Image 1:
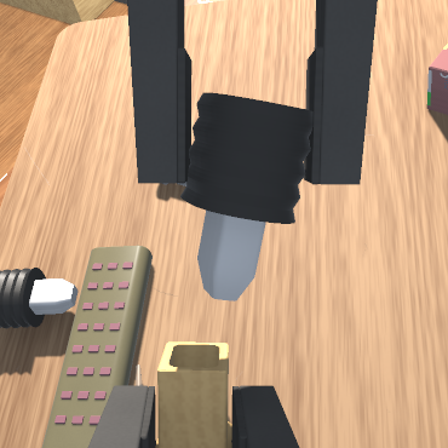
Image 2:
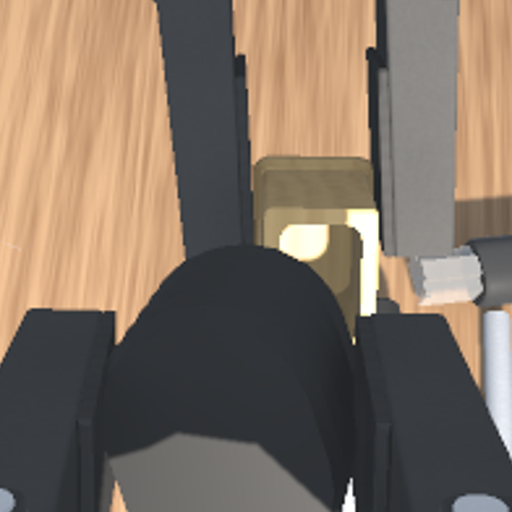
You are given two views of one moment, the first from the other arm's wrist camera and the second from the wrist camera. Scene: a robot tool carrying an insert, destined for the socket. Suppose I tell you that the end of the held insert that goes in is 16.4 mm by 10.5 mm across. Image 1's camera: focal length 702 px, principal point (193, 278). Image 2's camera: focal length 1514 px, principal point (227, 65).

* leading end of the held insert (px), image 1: (219, 294)
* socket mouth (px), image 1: (195, 355)
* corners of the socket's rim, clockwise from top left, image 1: (174, 344), (220, 345), (218, 368), (167, 366)
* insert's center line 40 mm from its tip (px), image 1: (252, 128)
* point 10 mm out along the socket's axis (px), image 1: (195, 316)
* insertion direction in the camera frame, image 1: [0.00, 0.98, 0.21]
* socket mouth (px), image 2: (320, 283)
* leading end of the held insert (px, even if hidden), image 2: (281, 310)
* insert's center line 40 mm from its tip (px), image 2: (226, 432)
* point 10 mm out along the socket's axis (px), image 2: (323, 307)
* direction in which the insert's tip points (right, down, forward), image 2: [0.19, -0.18, 0.97]
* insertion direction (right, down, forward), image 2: [0.01, -0.19, 0.98]
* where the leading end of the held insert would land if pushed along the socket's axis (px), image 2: (278, 271)
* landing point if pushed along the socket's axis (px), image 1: (219, 358)
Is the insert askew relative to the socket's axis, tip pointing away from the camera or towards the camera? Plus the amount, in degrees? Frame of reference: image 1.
away, 1 deg
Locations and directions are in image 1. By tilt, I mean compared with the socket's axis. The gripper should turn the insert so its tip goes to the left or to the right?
So the tip goes to the right.
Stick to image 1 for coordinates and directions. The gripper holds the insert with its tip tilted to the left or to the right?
The tip is tilted to the left.
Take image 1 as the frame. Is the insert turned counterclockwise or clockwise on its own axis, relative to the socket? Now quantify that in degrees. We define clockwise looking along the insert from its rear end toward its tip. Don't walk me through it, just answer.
counterclockwise, 19 deg
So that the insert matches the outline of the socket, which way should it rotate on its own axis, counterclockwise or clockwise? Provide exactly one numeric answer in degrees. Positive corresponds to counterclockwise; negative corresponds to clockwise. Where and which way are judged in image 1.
-19
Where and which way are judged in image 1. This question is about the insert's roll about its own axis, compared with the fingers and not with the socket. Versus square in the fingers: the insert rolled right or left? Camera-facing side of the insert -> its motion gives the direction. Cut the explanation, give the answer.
right
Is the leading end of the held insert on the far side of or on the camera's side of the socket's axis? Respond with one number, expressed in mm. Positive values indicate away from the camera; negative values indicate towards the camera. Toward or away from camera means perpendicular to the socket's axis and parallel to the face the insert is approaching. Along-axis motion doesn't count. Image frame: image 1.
-2.0
